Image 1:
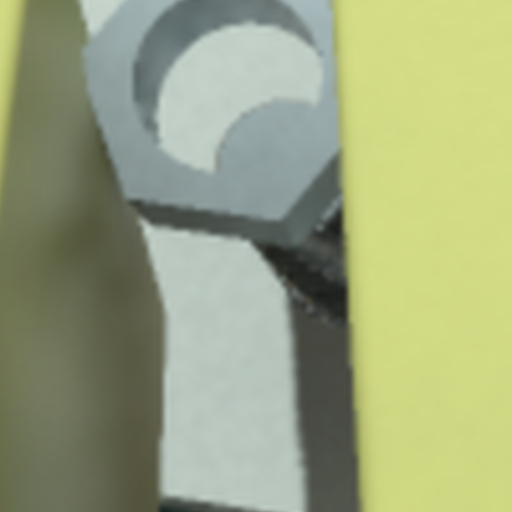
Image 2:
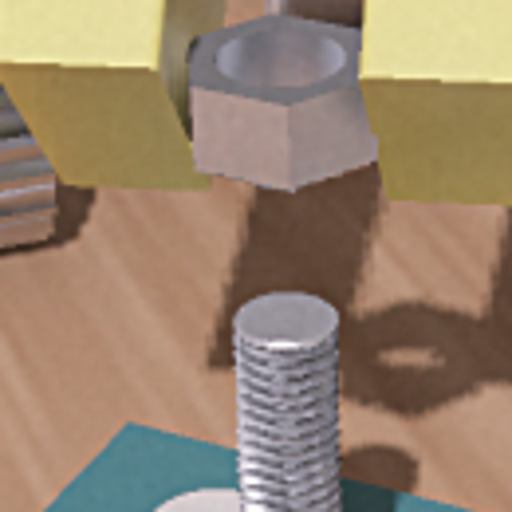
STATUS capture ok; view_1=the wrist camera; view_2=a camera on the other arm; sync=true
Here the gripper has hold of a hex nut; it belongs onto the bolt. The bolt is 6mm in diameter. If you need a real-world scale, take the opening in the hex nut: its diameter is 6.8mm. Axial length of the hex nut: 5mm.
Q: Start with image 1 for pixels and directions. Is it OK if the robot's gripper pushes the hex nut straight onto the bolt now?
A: Yes. It's lined up and straight, so guide it straight on.
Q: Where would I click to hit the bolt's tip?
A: [284, 167]
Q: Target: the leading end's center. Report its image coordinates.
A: [247, 112]
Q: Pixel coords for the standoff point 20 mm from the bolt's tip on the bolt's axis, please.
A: [205, 40]
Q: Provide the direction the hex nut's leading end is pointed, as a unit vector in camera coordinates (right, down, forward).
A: [0.15, 0.27, 0.95]
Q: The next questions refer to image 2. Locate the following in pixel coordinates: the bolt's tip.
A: [286, 317]
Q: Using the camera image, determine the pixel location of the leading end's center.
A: [282, 145]
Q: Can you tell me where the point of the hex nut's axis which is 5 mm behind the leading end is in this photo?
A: [280, 59]
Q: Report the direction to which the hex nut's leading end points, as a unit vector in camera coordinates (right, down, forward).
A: [0.02, 0.82, 0.57]
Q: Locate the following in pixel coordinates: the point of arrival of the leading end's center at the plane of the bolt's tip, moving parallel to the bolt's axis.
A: [286, 315]
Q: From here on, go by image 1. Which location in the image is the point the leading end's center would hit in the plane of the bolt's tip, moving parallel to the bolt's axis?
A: [285, 173]
